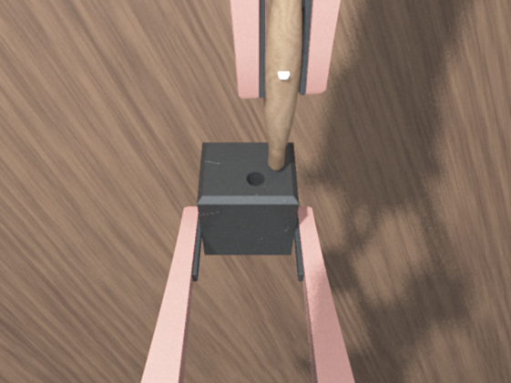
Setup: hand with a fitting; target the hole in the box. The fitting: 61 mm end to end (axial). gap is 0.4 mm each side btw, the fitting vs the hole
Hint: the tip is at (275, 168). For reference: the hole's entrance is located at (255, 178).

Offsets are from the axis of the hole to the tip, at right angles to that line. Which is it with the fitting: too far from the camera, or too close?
Too far from the camera, 4.7 mm.
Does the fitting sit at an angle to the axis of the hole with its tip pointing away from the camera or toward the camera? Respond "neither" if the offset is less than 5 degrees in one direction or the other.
neither
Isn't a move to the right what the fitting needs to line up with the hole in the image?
No
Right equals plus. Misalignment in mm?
6.5 mm
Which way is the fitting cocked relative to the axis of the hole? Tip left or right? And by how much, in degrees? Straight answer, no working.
0 degrees
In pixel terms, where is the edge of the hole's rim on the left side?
(246, 178)
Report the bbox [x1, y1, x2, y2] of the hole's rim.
[246, 171, 264, 186]
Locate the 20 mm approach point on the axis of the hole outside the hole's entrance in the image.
(256, 135)
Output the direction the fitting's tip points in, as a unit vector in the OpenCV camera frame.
[0.01, 0.62, 0.78]
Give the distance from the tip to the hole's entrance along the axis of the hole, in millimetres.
0.2 mm
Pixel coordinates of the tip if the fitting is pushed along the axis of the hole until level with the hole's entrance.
(275, 168)
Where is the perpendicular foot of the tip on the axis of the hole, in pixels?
(255, 178)
